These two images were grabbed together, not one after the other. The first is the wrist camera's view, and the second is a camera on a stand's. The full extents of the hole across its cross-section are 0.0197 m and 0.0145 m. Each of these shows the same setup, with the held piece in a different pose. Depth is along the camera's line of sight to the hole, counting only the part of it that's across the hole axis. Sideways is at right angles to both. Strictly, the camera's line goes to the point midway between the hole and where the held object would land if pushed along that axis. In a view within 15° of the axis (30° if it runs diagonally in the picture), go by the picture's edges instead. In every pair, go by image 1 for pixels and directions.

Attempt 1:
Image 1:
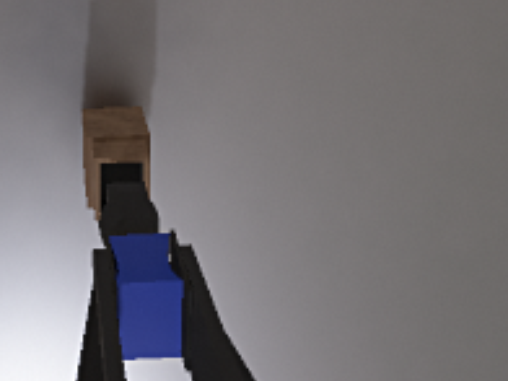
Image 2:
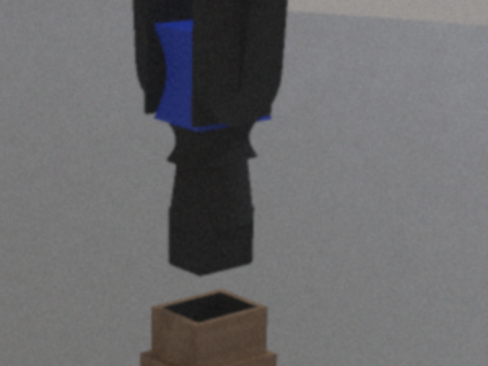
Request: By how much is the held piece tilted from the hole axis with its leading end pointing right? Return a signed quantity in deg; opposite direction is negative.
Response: 0
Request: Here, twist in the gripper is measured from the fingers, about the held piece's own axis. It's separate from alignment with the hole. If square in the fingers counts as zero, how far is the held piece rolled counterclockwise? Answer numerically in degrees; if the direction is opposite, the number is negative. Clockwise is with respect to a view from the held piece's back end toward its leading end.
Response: 0
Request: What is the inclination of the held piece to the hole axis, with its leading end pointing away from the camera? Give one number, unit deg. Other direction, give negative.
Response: 0
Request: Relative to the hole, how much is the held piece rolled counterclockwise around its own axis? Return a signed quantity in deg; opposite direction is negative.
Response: 0
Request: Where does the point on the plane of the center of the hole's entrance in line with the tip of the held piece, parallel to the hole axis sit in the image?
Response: (121, 189)

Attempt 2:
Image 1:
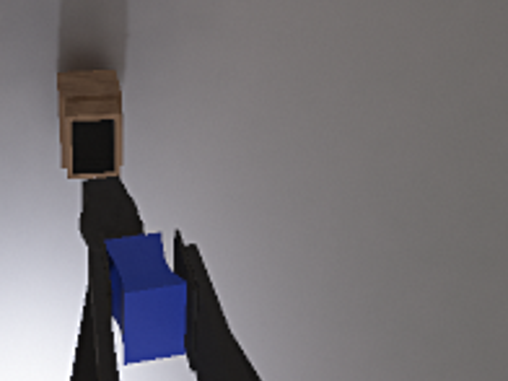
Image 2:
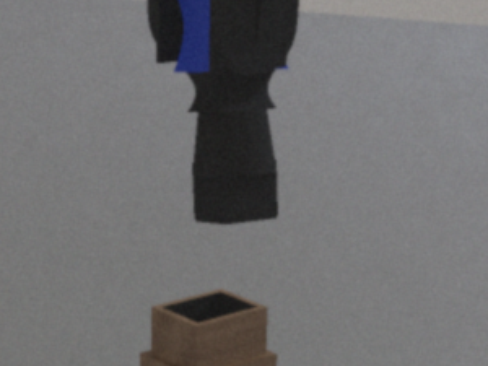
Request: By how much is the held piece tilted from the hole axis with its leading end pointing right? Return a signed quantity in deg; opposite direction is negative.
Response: -9
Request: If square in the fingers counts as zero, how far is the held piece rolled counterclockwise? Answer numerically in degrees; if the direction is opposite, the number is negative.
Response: 0
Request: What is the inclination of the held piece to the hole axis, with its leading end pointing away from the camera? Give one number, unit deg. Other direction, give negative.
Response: -5
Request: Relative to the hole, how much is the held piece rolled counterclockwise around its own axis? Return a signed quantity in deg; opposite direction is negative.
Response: 0
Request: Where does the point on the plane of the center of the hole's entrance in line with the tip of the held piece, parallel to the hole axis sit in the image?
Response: (95, 170)

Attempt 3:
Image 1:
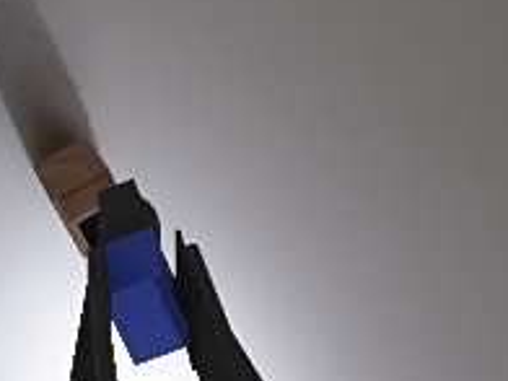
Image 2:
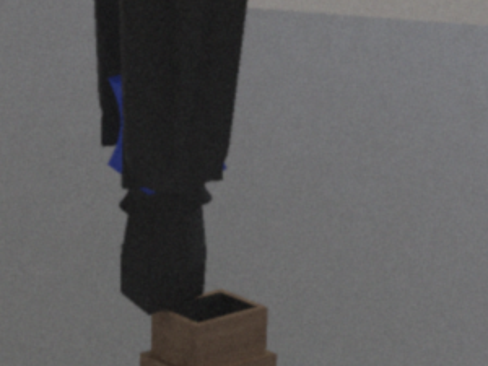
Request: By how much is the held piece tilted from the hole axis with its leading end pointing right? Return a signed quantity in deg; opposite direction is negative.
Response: 12
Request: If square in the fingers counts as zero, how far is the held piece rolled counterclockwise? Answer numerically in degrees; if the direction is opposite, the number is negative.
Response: 22
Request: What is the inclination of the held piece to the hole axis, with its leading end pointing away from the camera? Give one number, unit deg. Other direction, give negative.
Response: 9
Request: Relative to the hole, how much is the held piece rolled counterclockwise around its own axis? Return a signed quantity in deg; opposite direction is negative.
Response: -2
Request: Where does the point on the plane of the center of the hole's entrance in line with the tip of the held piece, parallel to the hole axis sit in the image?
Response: (122, 202)

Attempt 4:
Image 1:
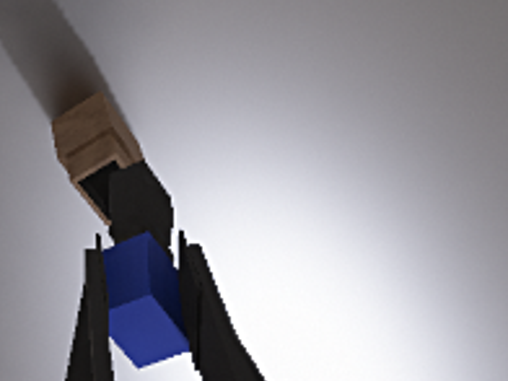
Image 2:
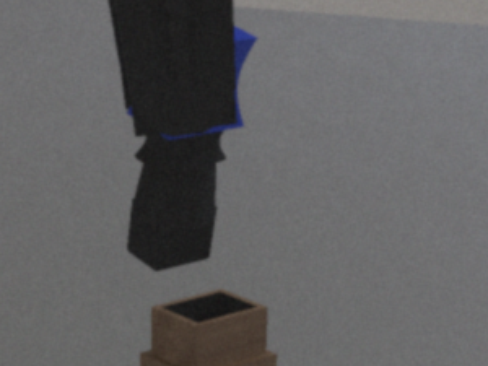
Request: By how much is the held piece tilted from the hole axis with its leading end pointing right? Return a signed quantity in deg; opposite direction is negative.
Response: 11
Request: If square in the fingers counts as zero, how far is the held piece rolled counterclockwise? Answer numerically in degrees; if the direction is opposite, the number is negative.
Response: 31
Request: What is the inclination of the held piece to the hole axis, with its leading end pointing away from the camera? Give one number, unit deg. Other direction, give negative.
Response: -3
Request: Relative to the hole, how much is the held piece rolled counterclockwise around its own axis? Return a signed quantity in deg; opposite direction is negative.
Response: -1
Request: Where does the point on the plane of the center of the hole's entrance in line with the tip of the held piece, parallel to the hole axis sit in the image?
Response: (133, 164)
